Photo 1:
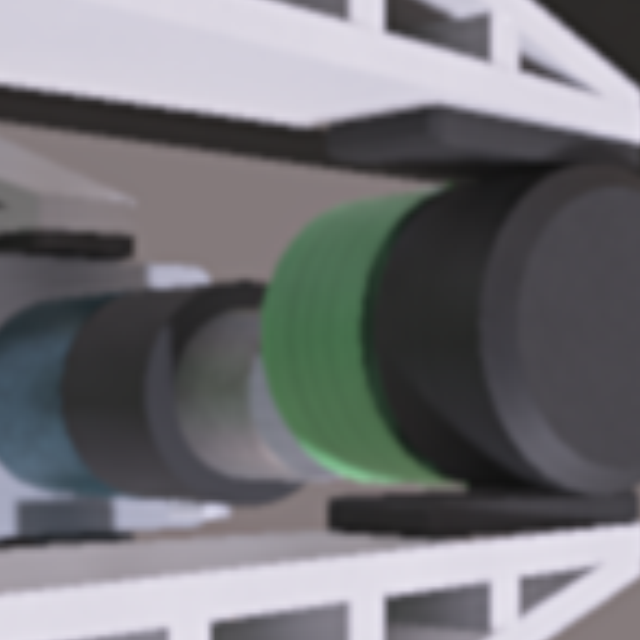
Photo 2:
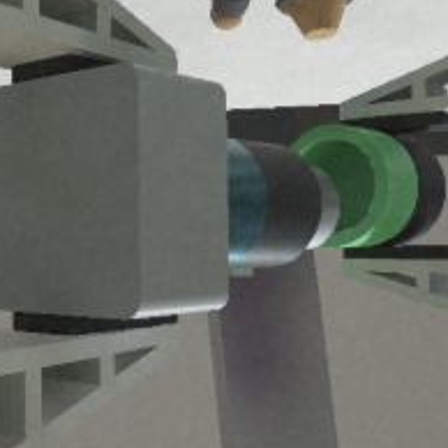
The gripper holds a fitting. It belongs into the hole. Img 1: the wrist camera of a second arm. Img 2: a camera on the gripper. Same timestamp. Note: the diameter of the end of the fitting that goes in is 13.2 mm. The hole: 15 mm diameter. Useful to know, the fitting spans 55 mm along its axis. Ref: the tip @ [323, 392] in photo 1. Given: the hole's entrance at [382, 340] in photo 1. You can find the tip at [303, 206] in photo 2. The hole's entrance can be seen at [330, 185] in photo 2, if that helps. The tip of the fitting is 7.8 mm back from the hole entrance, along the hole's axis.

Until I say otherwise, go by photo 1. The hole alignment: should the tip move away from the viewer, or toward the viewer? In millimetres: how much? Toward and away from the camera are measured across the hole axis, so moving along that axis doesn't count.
0.3 mm toward
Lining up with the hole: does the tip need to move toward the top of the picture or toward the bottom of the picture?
up
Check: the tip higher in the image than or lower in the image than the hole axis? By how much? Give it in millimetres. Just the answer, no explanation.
3.6 mm lower
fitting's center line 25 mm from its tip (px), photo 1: [154, 394]
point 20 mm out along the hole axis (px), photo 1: [230, 348]
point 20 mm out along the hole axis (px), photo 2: [261, 180]
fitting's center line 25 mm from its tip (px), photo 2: [205, 202]
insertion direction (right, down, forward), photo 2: [0.66, 0.02, 0.75]
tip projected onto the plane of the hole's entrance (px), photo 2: [328, 207]
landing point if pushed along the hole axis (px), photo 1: [387, 391]
